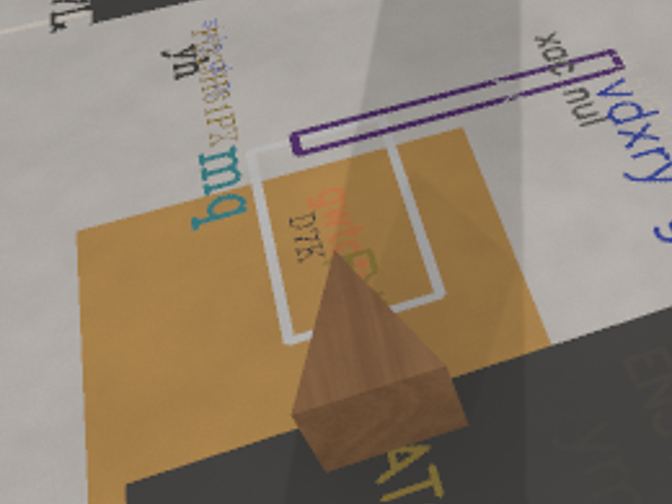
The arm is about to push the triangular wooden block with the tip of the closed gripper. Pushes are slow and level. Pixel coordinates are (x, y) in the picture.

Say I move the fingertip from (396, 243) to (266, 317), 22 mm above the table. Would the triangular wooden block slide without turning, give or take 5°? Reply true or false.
false
